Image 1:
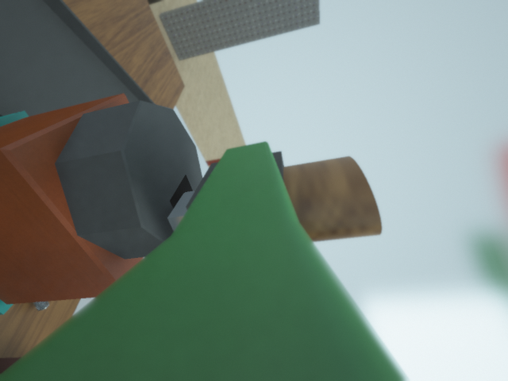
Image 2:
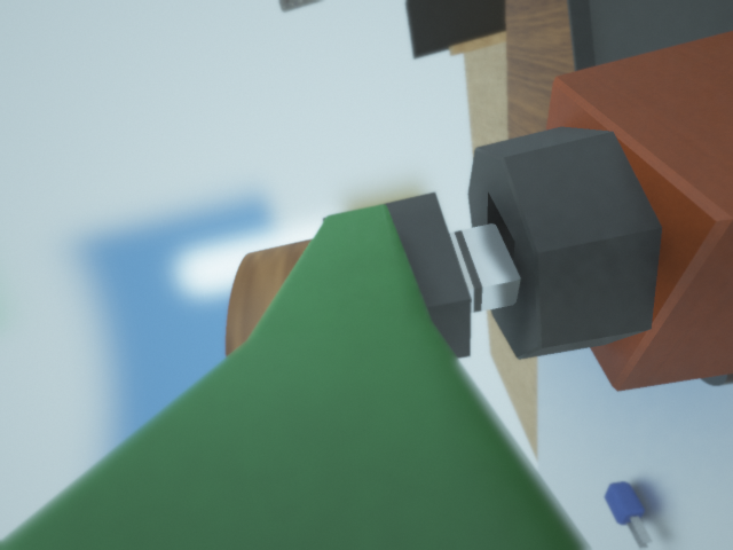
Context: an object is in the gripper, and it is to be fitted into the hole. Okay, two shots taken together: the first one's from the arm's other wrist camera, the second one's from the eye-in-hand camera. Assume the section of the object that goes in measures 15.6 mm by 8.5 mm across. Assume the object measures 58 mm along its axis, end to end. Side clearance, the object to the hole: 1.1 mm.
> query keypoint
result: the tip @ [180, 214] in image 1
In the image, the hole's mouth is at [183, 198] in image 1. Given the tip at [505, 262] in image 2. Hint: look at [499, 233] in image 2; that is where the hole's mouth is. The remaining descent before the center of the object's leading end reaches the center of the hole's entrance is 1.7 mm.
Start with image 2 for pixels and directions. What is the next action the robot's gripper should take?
Twist the object 4° counterclockwise, as seen from its back end. Move the object 6.6 mm up in the image and 6.8 mm away from the camera. Then guide it straight in.
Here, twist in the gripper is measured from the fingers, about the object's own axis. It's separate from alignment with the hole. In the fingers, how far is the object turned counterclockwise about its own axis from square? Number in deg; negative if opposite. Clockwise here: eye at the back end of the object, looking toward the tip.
-11
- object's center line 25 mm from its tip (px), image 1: [252, 204]
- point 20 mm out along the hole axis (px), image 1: [235, 190]
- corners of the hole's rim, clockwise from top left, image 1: [185, 174], [195, 196], [181, 225], [169, 200]
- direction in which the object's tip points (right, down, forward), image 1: [-0.97, 0.15, 0.18]
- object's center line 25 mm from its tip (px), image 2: [388, 286]
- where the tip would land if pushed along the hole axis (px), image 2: [514, 260]
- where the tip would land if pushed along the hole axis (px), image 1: [175, 215]
